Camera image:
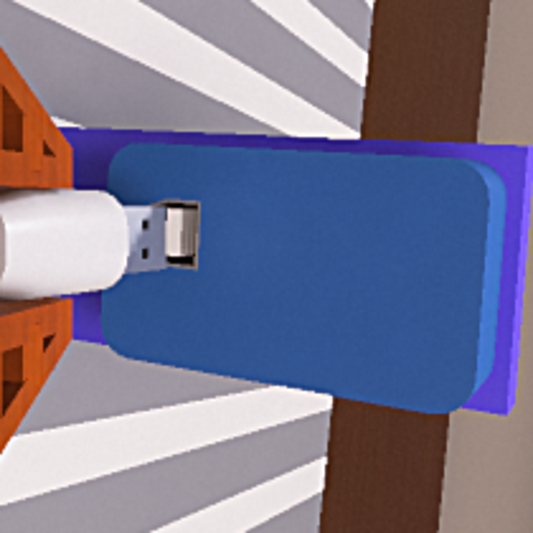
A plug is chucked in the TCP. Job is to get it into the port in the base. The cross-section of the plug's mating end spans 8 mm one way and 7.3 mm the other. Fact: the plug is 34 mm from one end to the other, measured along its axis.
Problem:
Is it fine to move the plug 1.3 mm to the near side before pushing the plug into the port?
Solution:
Not yet. Swing the plug's rear end 2° toward the bottom of the picture, pivoting on its tip. Twist it 4° clockwise, as seen from its rear end. Then make that move, and guide it straight in.
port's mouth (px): (170, 232)
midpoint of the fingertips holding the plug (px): (47, 242)
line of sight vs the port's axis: 27°
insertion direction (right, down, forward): [0.52, -0.03, 0.86]
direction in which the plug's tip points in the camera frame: [0.54, 0.00, 0.84]
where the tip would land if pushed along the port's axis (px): (162, 234)
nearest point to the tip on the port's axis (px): (151, 235)
